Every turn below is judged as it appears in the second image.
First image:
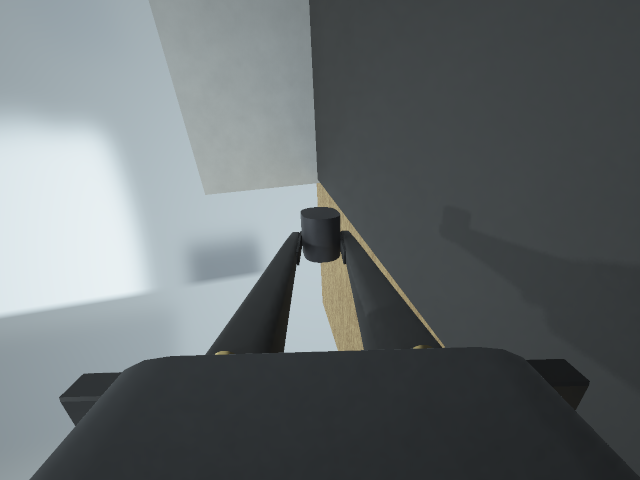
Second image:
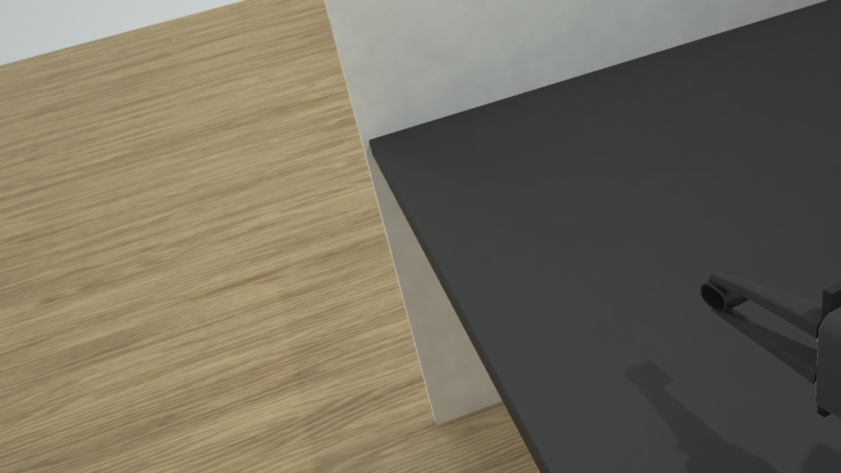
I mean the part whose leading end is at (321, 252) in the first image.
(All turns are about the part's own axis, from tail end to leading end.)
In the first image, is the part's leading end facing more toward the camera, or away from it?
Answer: away
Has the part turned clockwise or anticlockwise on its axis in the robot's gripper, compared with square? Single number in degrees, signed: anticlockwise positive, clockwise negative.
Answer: -11
